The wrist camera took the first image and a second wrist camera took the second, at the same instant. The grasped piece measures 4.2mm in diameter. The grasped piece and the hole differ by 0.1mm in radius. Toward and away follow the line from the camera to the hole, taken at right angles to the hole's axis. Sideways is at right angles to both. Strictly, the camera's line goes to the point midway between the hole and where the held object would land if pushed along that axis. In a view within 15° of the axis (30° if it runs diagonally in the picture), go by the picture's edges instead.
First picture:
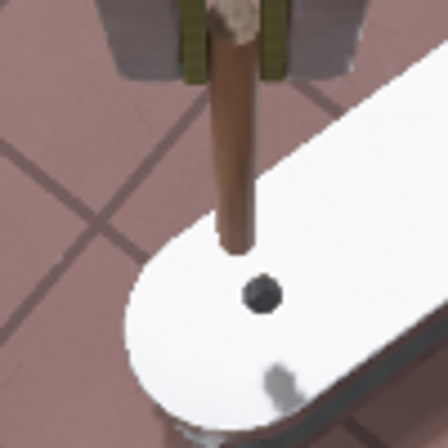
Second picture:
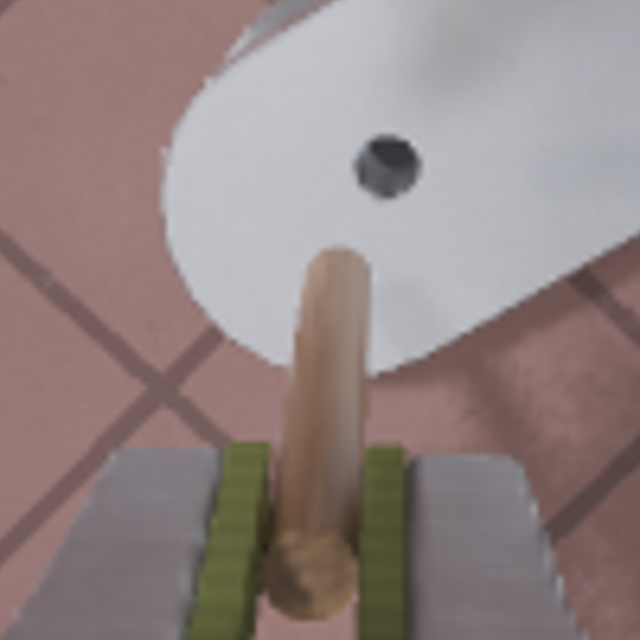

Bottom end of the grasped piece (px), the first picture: (237, 237)
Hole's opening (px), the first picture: (262, 294)
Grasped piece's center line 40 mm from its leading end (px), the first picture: (234, 64)
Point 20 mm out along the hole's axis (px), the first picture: (242, 248)
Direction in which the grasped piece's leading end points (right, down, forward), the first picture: [-0.01, 0.28, 0.96]
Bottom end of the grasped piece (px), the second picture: (338, 280)
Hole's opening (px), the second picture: (387, 168)
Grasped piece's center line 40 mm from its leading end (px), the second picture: (315, 512)
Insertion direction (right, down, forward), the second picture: [0.10, -0.20, 0.98]
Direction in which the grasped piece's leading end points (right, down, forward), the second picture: [-0.02, -0.13, 0.99]
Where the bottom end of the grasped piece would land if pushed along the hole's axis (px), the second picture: (386, 167)
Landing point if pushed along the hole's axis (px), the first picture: (261, 294)
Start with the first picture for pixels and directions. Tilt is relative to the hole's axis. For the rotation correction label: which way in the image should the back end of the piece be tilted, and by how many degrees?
Left, 8°
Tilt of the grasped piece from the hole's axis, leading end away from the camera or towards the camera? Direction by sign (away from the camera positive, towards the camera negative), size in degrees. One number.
-2
